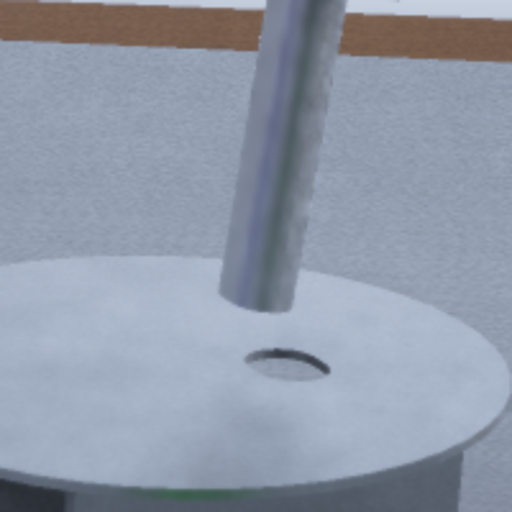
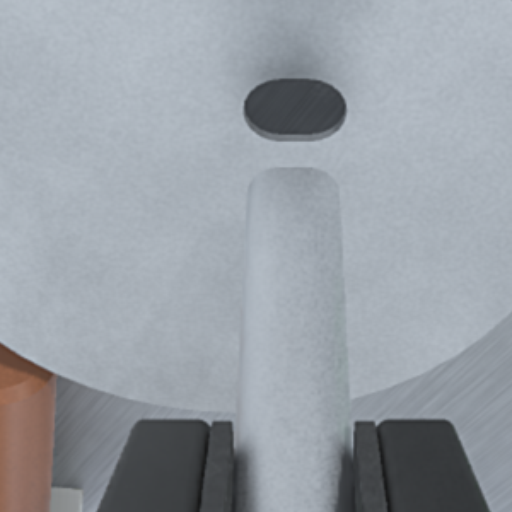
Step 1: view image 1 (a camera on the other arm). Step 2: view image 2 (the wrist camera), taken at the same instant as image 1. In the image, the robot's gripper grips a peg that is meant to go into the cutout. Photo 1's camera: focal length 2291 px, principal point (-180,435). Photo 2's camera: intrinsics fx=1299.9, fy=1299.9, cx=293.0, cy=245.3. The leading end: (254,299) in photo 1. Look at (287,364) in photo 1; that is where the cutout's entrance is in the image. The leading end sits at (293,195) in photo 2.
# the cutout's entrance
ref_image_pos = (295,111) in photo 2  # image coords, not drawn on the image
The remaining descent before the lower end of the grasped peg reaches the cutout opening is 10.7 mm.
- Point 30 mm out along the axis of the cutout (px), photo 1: (300,166)
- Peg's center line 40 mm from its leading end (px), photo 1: (302,24)
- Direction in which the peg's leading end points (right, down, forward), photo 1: [-0.10, 0.93, 0.34]
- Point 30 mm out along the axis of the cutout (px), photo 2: (294,266)
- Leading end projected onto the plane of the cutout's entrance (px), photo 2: (293,144)
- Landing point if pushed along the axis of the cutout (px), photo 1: (250,369)

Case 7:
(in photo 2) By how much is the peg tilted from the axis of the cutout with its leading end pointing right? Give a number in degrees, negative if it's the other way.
0

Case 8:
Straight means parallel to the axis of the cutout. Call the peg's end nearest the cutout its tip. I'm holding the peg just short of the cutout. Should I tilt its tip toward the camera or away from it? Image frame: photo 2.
Toward the camera.

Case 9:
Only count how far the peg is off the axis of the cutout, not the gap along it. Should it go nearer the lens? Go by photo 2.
Yes

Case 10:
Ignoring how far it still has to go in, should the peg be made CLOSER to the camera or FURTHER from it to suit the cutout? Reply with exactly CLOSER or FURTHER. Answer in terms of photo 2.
CLOSER
